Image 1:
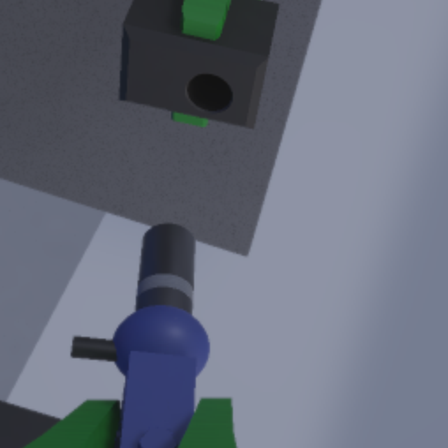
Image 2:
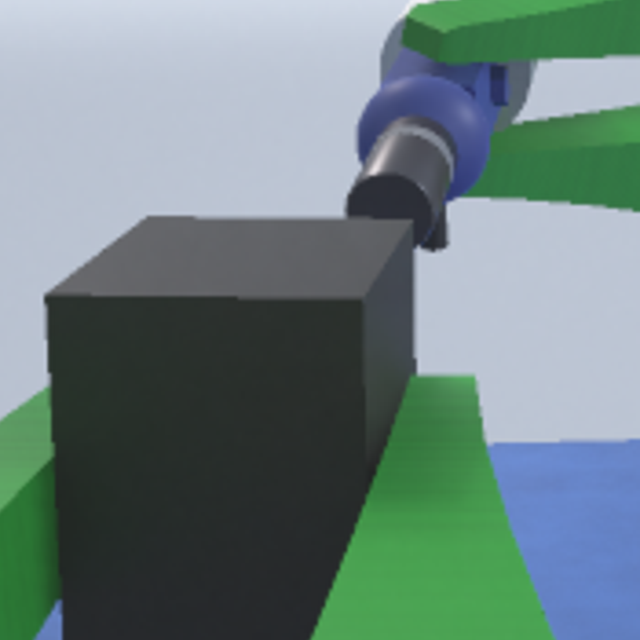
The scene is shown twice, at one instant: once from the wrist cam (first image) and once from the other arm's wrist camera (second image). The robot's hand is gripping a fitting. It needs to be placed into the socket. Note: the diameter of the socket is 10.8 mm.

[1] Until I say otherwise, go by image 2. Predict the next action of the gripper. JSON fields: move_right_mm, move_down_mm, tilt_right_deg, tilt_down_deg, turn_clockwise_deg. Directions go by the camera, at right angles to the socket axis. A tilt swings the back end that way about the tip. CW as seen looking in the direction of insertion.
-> {"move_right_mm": -1.8, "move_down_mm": 0.2, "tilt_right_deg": -1, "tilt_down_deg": 8, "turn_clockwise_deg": 0}
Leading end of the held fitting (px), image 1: (169, 240)
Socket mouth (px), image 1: (209, 93)
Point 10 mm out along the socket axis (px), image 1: (202, 119)
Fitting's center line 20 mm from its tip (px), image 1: (163, 320)
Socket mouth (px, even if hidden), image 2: (272, 353)
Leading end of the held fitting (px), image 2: (389, 214)
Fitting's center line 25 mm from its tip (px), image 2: (421, 144)
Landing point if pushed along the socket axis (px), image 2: (292, 351)
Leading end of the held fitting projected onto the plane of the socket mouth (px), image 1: (210, 88)

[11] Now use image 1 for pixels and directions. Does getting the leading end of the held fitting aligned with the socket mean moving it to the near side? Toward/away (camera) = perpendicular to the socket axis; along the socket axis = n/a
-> No
